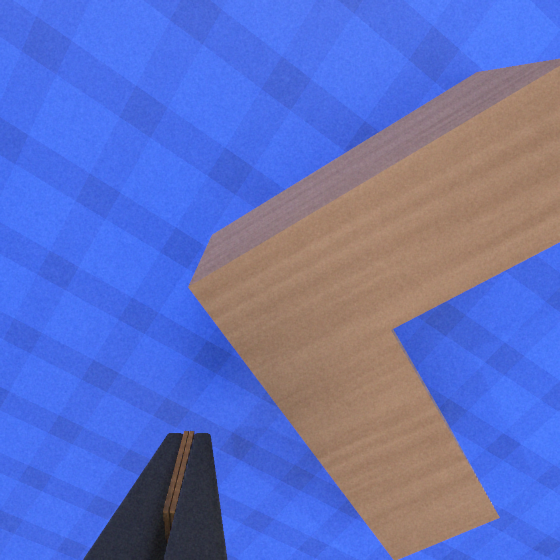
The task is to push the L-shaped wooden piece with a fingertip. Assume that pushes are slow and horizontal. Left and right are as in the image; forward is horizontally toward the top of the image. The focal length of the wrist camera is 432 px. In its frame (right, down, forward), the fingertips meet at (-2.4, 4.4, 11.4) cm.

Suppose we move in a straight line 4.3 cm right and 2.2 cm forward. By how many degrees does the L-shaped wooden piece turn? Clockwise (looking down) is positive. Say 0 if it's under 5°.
-19

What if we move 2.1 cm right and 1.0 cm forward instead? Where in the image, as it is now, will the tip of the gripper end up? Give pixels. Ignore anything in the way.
(268, 414)

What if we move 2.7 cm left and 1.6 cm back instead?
(97, 494)
